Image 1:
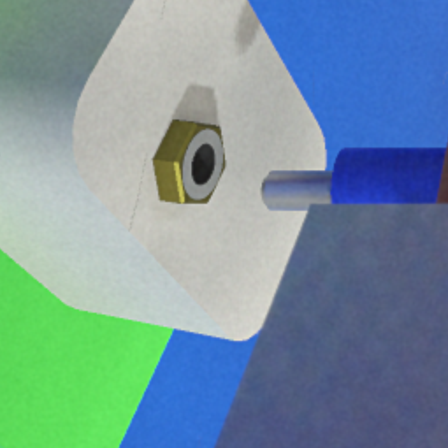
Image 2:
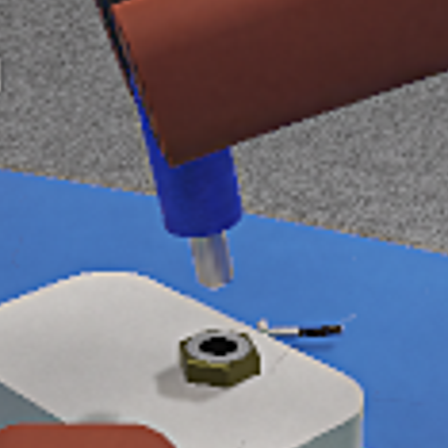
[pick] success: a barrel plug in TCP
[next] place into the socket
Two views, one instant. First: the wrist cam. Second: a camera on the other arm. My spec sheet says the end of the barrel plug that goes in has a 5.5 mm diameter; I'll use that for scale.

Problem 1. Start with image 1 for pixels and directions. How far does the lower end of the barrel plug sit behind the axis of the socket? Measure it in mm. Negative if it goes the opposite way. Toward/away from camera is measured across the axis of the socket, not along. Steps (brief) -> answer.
Image 1: tip at [266, 190], socket at [203, 164]
Image 2: tip at [216, 281], socket at [218, 346]
Let g be the gap along the axis, d the offset away from image 1's camera, and s the offset downward in image 1
s ≈ 2.2 mm
In image 1 it looks 8.8 mm out along the axis: 0.85 g + 0.53 d = 8.8
In image 2 it looks -0.2 mm across the axis (right is positive): -0.94 d + 0.35 s = -0.2
Solving: g = 9.7 mm, d = 1.0 mm
So: +1.0
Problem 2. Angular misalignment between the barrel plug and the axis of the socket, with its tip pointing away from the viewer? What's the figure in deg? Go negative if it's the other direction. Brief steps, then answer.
If it were straight, the barrel plug would be seen about 61° from end-on
It's seen about 68° from end-on
Its back end leans 68 - 61 = 7° away from the viewer, so its tip points toward the viewer
So: -7
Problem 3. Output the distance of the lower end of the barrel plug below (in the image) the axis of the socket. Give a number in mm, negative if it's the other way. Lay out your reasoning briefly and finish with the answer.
Tip at [266, 190], socket at [203, 164]
Gap along the axis ≈ 9.7 mm
Pushed straight in, it lands at [204, 180]
Its miss has a component of 16.1 px toward the bottom of the picture
Scale that way ≈ 7.3 px/mm
Offset = 16.1 / 7.3 = 2.2 mm
So: +2.2
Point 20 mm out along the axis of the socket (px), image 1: [334, 184]
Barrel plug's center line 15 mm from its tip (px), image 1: [373, 190]
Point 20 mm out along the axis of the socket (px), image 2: [217, 224]
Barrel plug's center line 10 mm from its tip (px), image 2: [204, 223]
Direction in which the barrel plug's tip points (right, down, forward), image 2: [0.22, 0.73, 0.64]
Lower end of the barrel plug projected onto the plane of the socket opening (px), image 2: [217, 338]
